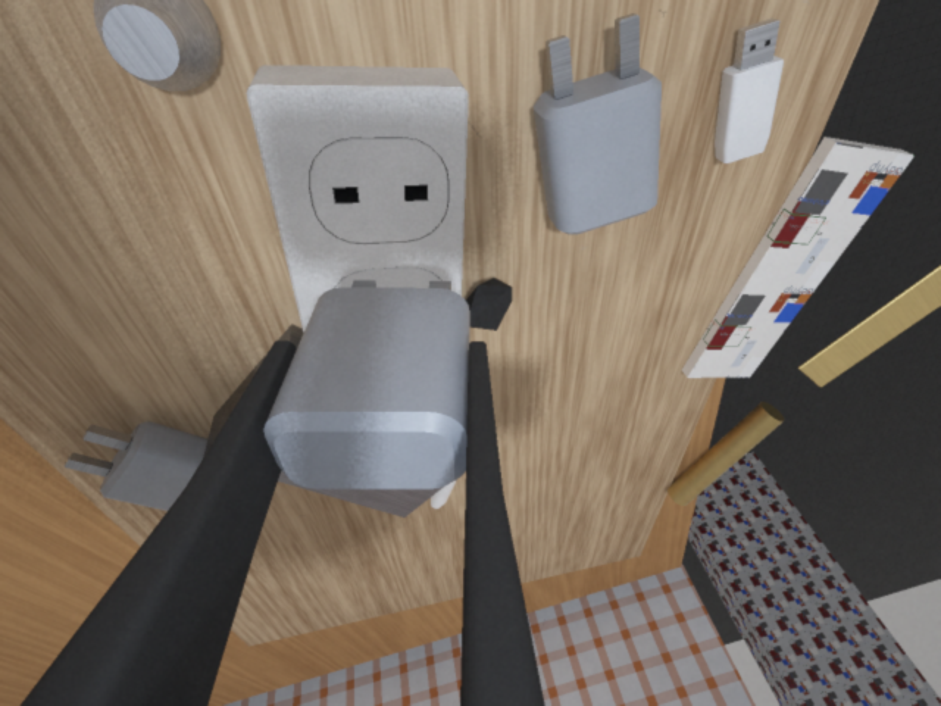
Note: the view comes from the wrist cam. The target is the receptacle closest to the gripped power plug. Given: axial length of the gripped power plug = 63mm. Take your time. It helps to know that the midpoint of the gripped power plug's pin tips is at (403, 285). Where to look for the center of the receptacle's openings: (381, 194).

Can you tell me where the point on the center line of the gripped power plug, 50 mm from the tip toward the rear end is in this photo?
(377, 414)
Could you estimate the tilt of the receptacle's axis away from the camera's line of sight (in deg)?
23.9°
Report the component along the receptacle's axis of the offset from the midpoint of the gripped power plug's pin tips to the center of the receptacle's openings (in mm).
30.8 mm
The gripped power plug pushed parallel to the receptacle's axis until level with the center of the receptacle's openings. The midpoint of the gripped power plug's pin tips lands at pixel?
(395, 234)
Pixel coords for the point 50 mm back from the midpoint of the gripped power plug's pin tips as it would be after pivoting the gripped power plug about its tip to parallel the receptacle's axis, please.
(424, 412)
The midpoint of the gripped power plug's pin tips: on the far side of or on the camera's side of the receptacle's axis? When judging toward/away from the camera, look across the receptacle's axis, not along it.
far side
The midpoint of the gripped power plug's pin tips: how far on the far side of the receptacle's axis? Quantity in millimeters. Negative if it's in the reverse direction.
14.6
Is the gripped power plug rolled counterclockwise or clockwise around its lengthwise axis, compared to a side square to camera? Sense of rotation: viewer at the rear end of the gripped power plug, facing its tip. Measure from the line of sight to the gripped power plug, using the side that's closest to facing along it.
counterclockwise
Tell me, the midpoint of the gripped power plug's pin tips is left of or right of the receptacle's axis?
right
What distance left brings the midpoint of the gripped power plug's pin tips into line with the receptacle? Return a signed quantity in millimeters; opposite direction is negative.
2.4
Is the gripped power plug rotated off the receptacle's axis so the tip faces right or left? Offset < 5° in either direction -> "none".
right
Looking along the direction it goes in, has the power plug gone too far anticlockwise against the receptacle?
Yes
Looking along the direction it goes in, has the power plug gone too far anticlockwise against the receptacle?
Yes
